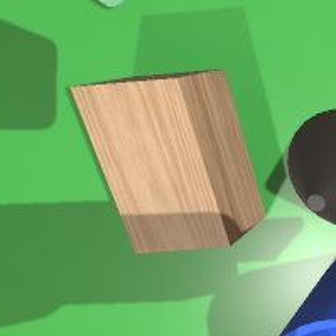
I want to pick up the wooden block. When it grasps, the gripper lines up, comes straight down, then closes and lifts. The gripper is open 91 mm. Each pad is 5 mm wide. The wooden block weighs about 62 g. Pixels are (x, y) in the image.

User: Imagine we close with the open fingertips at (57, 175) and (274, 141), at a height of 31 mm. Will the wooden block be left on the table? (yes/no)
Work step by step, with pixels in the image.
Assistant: Way in: clear.
The fingers overlap it by 7 mm from their tips.
Width at the pads: 39 mm
Once gripped, the pads press on it head-on.
Weight: about 62 g
Center of mass: (180, 160), 4 mm horizontally from the middle of where it's gripped
The pads can hold that.
Answer: no
